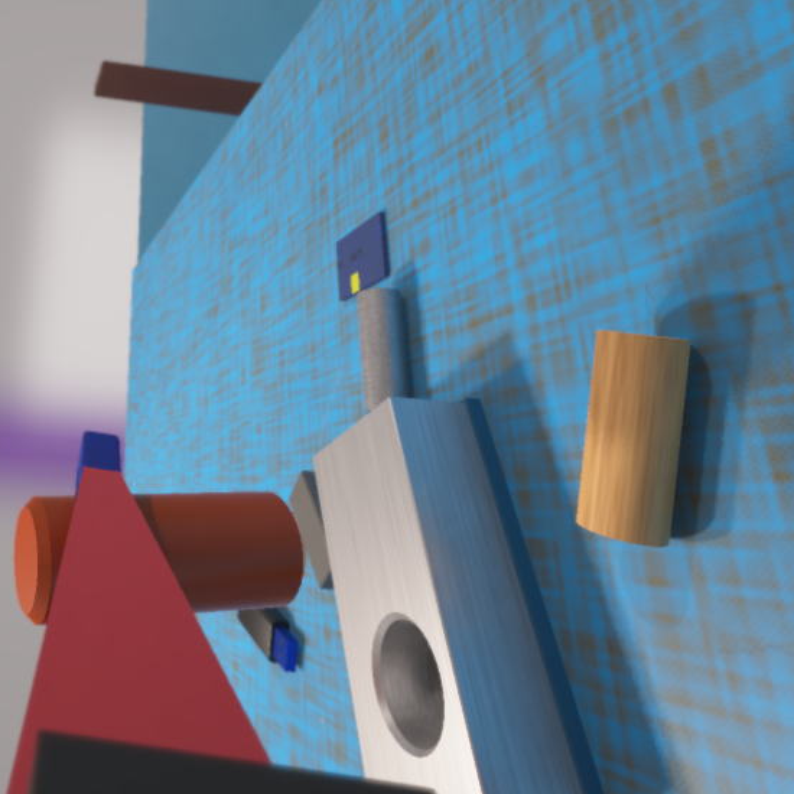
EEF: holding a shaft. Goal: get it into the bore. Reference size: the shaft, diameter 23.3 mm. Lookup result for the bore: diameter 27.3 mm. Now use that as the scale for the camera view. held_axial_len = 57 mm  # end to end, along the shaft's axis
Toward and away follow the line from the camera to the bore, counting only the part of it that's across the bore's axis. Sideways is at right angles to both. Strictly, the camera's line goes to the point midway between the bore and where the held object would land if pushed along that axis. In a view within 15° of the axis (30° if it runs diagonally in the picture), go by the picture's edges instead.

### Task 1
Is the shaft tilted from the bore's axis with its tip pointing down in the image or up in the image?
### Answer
Up
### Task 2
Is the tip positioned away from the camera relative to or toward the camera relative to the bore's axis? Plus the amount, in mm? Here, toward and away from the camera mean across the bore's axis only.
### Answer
26.2 mm toward
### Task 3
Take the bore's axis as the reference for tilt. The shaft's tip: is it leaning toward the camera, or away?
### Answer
away
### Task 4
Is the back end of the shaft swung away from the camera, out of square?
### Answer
No
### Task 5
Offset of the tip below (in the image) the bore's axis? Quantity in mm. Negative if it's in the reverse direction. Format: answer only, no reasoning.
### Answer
-26.5
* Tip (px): x=279, y=547
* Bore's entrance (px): x=405, y=681
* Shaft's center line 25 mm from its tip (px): x=174, y=552
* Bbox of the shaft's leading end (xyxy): [255, 500, 305, 595]
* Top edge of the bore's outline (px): x=396, y=618
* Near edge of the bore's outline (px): x=439, y=688
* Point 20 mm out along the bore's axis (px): x=326, y=678
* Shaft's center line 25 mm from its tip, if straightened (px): x=167, y=540
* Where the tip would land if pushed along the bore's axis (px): x=453, y=557
